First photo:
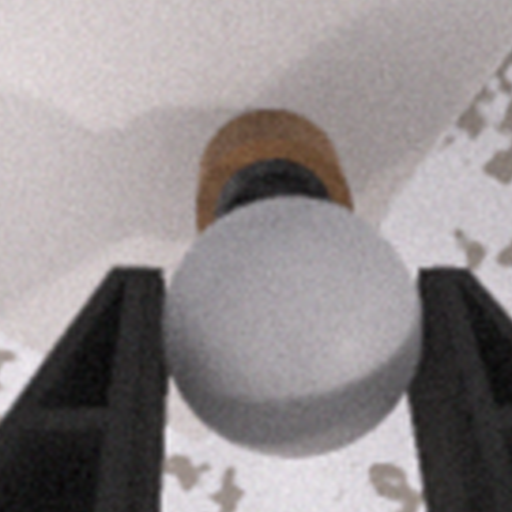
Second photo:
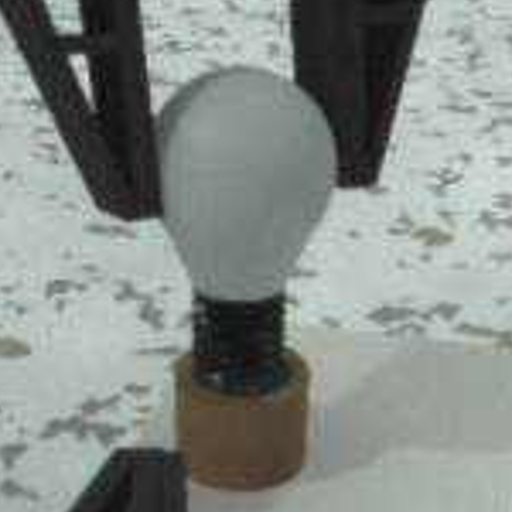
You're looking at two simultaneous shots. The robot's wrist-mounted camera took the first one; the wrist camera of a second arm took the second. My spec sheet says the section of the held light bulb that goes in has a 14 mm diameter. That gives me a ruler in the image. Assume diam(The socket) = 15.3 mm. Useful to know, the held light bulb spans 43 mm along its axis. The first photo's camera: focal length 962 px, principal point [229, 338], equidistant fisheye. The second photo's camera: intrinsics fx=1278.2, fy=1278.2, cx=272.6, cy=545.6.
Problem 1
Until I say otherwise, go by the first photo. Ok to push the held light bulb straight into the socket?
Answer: Yes. It's lined up and straight, so push it straight in.
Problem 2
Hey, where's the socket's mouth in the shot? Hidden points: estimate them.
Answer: [274, 214]
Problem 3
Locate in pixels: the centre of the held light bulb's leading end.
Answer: [278, 219]
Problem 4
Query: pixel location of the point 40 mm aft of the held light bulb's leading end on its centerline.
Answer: [298, 378]
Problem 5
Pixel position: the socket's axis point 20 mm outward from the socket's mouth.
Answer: [282, 278]
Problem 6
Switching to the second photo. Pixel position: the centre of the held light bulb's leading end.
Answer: [238, 363]
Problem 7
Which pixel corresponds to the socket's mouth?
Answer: [241, 371]
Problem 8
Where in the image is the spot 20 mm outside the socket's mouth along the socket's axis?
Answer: [243, 247]
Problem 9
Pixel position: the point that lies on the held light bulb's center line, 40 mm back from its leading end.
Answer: [240, 95]
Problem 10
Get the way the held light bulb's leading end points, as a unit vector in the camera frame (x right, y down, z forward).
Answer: [-0.02, 0.79, 0.62]
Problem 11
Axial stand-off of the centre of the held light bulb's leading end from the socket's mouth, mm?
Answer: 1.2 mm
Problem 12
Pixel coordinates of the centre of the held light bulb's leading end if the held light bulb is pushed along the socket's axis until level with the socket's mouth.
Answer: [238, 370]
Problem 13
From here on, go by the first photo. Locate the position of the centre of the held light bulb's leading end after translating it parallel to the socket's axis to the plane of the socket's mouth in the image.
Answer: [277, 216]
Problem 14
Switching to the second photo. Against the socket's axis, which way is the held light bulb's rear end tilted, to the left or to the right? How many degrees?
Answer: 0 deg
